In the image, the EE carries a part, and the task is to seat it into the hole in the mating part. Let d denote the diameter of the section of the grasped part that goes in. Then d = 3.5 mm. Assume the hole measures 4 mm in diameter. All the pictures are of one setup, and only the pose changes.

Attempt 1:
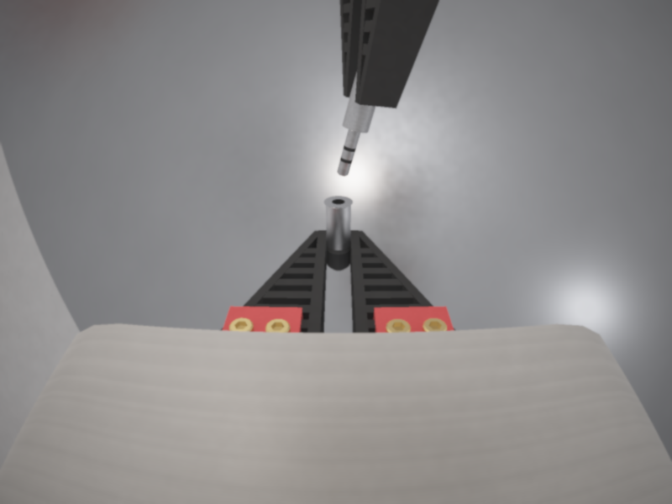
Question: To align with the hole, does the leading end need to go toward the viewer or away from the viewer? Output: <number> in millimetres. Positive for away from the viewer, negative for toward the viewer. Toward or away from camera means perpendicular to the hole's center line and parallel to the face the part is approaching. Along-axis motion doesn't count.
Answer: 4

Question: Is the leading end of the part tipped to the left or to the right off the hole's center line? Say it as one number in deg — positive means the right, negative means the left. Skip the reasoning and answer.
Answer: -14.3

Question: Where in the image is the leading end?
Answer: (342, 174)

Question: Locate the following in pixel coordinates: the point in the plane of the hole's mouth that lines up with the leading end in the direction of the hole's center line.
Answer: (342, 207)

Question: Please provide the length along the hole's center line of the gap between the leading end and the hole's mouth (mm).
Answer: 10 mm

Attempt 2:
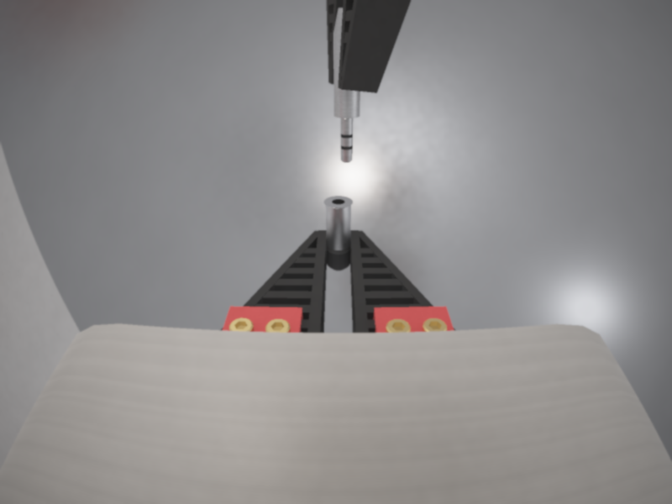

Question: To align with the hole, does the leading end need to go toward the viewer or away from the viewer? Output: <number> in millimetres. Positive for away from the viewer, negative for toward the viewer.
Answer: -2

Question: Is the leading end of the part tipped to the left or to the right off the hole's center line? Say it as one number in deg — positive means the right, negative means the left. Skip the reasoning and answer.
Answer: 0.0

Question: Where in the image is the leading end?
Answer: (346, 161)

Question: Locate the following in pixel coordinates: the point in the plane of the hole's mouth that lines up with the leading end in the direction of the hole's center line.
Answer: (346, 199)

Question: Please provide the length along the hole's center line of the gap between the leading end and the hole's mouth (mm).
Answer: 12 mm

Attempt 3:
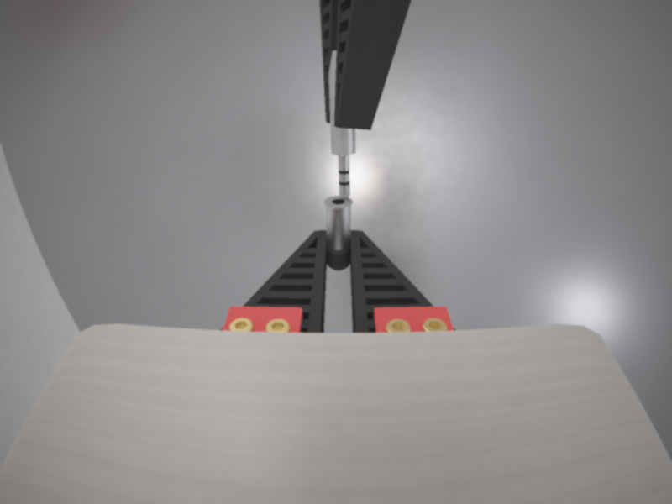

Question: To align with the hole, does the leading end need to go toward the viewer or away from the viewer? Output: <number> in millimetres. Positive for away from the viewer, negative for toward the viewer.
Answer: -3

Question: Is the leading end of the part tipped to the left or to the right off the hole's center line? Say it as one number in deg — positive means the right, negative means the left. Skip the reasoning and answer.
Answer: 1.7

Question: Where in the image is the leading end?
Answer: (344, 196)

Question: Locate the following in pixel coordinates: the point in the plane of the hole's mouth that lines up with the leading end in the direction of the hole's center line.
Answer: (344, 197)

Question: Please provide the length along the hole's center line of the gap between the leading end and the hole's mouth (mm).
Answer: 0 mm
